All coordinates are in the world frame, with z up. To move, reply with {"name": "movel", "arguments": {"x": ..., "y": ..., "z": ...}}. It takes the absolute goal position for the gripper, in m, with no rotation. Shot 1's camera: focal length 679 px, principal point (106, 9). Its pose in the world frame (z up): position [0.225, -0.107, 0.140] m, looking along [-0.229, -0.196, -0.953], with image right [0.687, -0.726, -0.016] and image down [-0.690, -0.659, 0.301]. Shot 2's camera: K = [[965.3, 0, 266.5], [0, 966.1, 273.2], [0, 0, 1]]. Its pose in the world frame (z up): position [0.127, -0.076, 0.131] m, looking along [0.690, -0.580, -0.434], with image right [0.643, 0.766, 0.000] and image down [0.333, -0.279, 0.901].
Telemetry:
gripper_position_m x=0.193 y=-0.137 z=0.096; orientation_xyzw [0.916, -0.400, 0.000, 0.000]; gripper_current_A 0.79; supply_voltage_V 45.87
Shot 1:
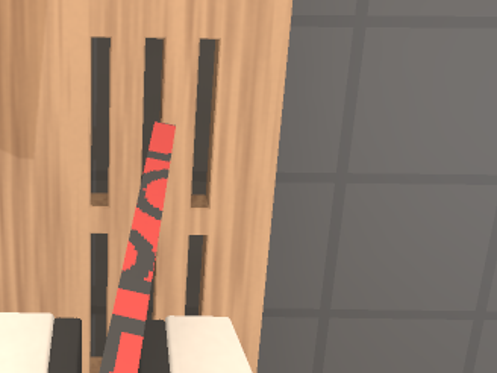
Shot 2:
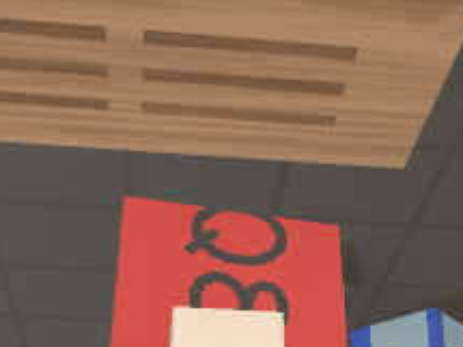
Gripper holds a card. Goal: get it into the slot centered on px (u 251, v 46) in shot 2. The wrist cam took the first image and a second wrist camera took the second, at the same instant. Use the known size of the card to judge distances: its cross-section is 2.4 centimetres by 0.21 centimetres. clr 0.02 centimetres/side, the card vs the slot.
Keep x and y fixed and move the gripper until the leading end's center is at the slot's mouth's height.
{"name": "movel", "arguments": {"x": 0.193, "y": -0.137, "z": 0.077}}
